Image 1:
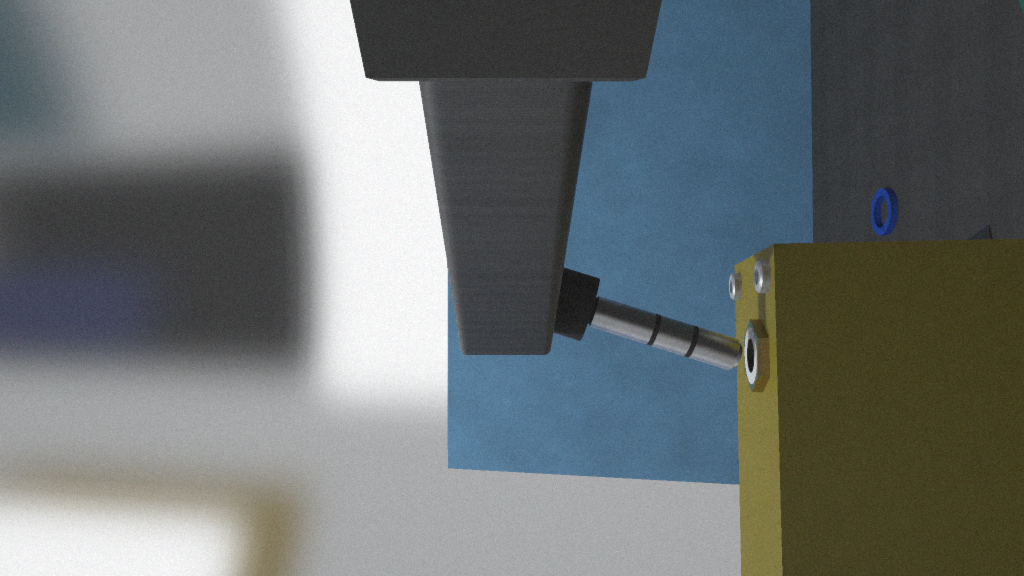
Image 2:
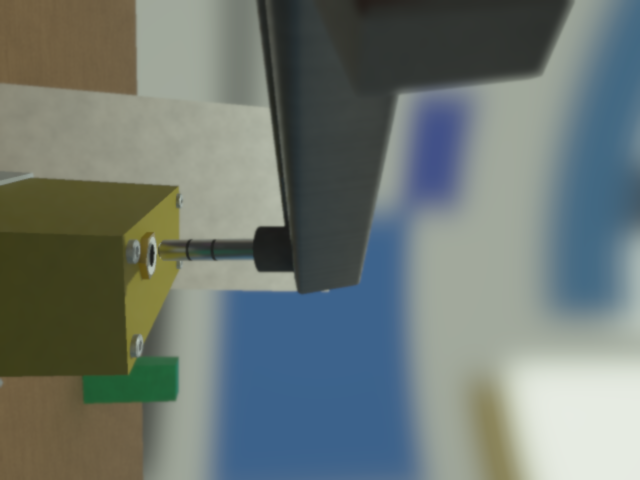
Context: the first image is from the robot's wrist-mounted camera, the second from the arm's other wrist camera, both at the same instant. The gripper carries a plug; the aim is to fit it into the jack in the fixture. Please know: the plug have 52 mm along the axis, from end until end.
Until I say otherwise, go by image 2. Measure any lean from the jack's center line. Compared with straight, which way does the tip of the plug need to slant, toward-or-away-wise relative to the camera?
Toward the camera

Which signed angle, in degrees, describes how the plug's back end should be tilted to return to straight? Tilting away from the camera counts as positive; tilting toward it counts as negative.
+19°

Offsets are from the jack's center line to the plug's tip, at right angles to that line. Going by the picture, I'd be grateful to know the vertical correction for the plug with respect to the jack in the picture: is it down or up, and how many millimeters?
Down, 2 mm

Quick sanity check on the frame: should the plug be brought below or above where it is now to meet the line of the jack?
Below

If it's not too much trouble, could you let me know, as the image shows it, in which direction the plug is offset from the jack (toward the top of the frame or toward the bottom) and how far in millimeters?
Toward the top of the frame, 2 mm

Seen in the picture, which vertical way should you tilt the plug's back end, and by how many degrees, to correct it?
Down, 2°

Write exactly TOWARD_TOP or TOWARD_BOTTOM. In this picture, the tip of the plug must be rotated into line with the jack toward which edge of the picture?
TOWARD_TOP
